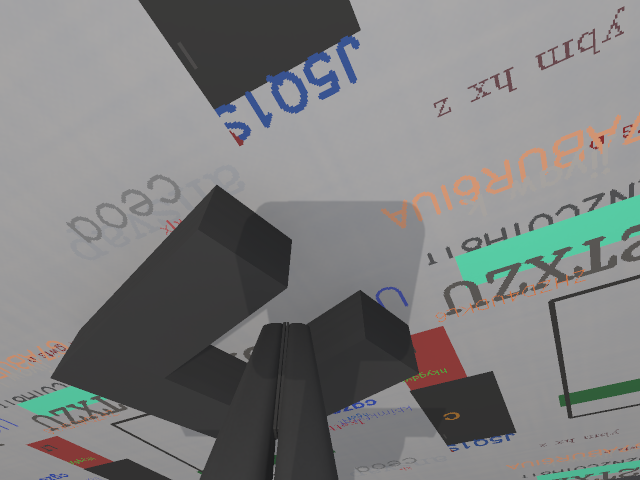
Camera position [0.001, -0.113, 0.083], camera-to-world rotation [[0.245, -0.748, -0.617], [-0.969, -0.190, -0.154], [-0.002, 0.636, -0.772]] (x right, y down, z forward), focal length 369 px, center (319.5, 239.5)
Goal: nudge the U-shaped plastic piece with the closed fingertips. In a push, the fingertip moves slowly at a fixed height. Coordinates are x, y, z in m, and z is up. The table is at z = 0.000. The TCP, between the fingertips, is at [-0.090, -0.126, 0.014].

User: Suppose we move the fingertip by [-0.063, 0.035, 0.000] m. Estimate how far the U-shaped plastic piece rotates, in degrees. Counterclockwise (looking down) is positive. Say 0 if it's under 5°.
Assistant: 0

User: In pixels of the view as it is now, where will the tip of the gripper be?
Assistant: [169, 409]

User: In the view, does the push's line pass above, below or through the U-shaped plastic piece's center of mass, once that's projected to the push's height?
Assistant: Through it
